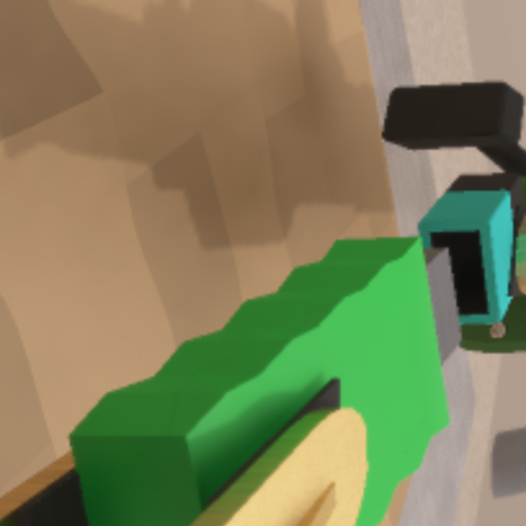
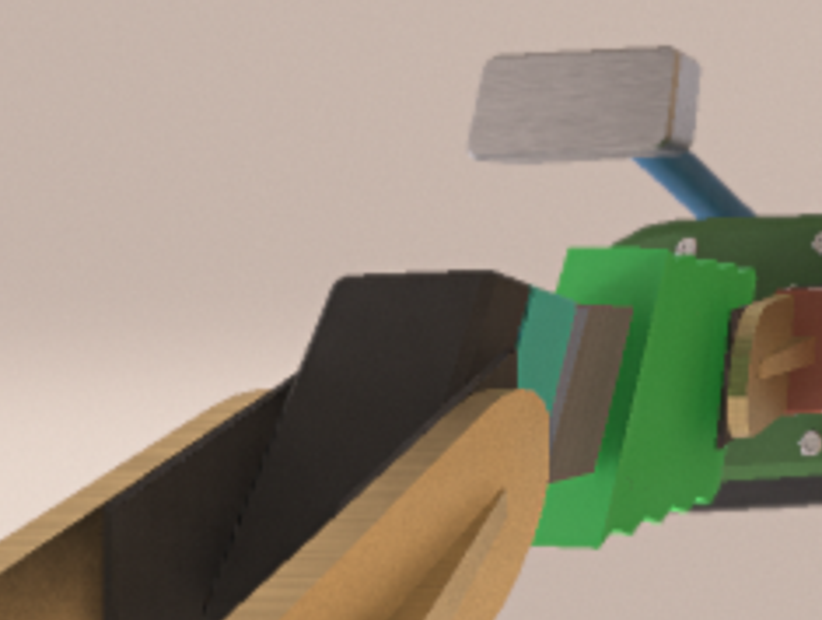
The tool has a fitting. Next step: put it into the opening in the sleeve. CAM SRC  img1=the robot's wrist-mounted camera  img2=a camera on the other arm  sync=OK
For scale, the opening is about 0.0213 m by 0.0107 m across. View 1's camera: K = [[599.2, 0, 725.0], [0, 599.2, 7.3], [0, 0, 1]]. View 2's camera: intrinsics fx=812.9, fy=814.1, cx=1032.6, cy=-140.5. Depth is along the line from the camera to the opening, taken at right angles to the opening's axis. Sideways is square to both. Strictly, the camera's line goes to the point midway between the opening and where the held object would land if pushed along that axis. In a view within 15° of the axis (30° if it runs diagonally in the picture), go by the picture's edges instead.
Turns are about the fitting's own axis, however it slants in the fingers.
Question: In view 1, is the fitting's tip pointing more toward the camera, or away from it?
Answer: Away
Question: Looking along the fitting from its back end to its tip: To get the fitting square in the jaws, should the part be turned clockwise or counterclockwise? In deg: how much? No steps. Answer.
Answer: Clockwise, 4 deg
